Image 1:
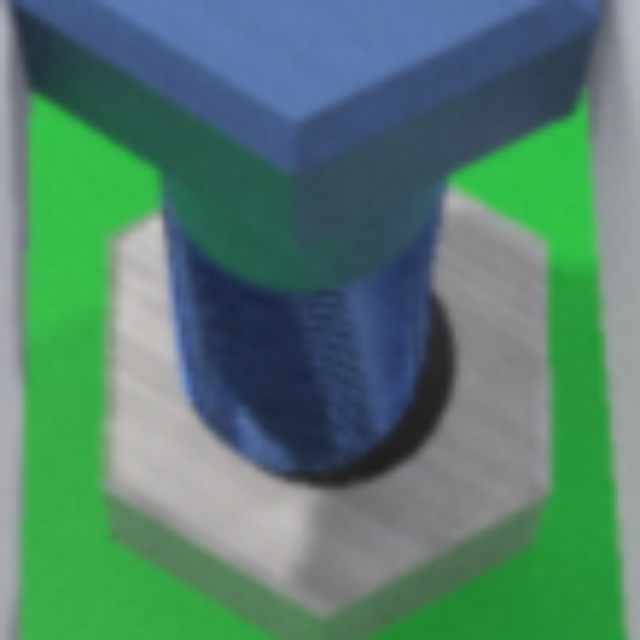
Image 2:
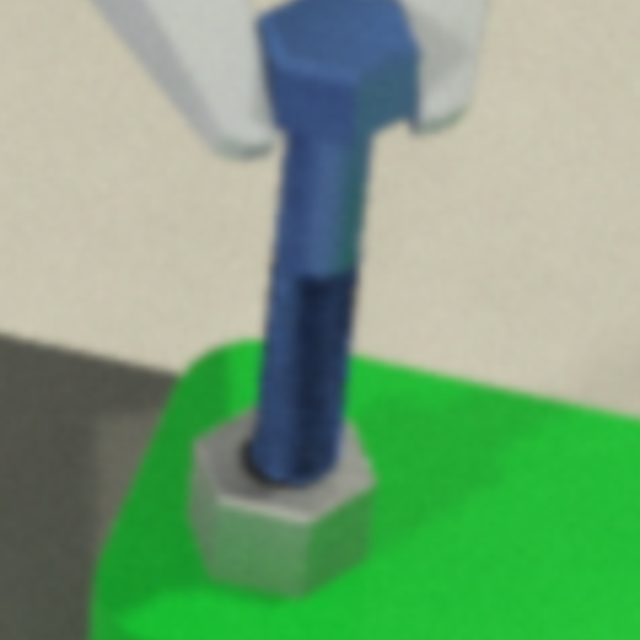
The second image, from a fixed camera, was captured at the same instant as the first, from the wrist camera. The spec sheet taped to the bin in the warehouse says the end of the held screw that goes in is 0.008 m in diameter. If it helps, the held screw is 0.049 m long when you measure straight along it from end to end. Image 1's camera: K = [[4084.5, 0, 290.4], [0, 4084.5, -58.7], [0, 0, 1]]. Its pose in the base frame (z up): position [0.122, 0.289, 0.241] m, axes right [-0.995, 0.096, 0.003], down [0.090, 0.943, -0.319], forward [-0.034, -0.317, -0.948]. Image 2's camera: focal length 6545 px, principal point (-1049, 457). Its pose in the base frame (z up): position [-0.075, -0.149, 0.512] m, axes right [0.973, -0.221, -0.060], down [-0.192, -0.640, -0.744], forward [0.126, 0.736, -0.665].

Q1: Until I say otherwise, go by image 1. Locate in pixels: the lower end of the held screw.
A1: (298, 356)

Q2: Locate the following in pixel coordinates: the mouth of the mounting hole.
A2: (326, 360)

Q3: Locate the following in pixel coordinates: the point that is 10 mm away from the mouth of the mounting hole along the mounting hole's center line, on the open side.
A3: (330, 286)

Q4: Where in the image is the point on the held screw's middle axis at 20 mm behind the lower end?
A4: (302, 197)

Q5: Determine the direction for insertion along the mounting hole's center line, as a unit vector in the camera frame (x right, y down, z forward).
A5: [0.00, 0.32, 0.95]

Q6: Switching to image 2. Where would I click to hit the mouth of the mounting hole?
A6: (285, 458)

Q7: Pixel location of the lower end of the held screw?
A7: (295, 456)

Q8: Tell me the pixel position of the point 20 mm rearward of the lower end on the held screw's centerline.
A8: (313, 288)

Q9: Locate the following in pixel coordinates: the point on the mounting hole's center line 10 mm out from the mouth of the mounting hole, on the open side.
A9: (293, 375)

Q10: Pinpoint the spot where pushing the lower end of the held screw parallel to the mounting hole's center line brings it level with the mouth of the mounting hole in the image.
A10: (295, 457)

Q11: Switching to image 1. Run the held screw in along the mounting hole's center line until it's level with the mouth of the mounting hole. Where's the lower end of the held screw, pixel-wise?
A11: (298, 358)

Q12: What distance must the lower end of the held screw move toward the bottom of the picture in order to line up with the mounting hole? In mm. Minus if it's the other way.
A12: +0.1

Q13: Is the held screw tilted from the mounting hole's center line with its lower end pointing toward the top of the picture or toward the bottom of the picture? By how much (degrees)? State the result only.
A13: 0°

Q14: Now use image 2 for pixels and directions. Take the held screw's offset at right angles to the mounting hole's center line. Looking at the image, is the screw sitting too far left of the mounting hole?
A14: No
